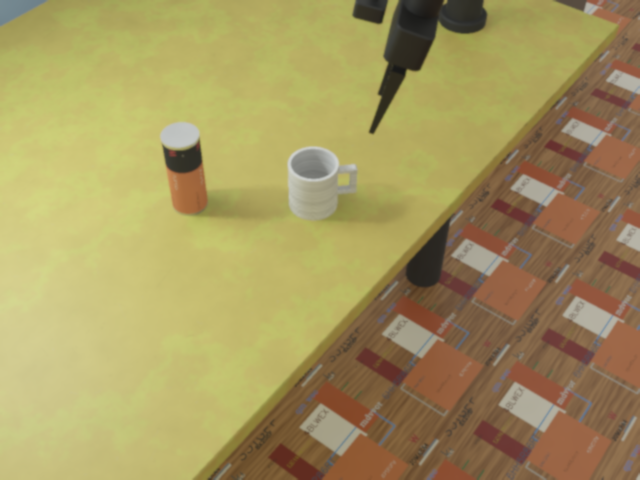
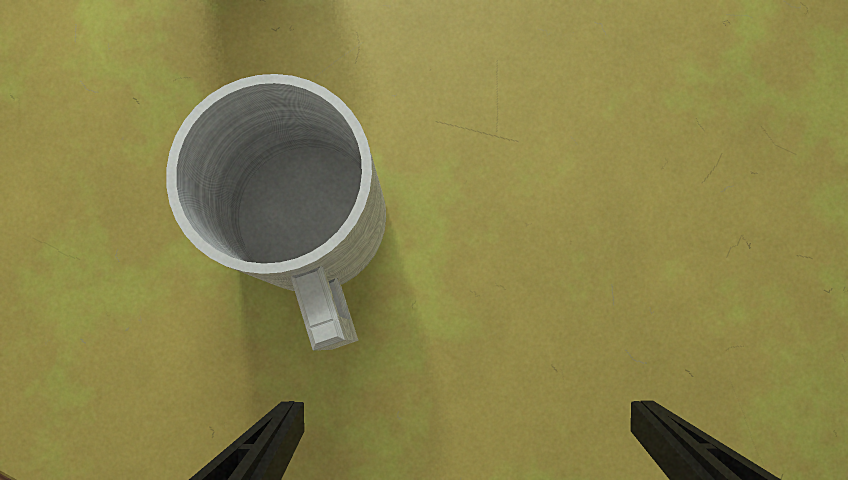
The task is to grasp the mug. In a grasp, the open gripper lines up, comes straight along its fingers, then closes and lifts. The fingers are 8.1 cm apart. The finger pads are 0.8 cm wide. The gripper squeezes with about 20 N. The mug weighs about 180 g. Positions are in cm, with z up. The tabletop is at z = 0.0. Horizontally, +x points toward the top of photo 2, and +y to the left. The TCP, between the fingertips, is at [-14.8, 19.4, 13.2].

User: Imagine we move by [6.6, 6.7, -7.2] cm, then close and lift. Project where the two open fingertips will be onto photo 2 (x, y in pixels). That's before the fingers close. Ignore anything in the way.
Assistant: [169, 215] and [384, 214]

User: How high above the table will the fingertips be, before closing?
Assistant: 6.0 cm

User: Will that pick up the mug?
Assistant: Yes.

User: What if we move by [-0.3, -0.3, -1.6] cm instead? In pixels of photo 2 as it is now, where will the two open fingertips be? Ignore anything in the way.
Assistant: [325, 419] and [622, 419]

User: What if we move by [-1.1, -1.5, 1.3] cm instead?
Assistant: [357, 476] and [717, 475]

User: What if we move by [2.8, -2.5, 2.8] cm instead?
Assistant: [400, 297] and [781, 296]
